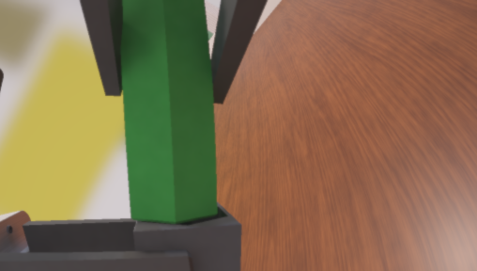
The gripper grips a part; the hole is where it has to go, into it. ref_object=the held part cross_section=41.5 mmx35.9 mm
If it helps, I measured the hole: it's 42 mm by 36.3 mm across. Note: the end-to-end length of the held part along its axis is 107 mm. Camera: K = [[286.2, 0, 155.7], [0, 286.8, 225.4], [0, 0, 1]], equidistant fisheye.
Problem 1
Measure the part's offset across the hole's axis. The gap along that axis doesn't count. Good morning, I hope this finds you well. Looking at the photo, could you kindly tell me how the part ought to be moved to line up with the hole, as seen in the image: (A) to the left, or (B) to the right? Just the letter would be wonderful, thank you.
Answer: B

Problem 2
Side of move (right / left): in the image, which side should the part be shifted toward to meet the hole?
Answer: Right

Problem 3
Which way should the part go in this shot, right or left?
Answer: It should go right.
